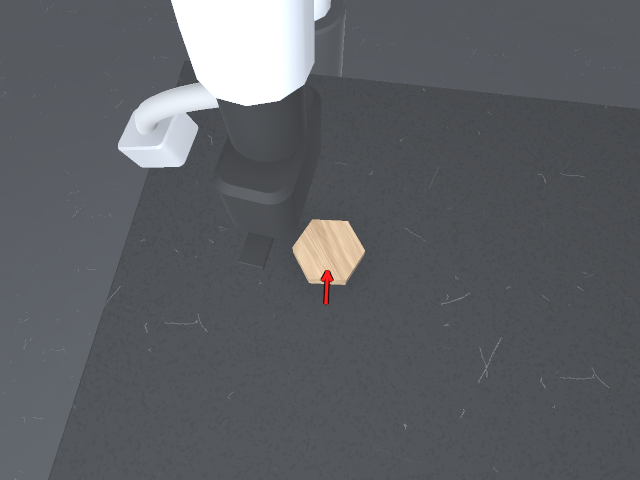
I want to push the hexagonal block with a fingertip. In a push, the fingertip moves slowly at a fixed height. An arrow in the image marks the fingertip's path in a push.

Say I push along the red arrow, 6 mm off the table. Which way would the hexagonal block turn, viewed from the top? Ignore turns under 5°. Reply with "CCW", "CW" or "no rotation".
no rotation
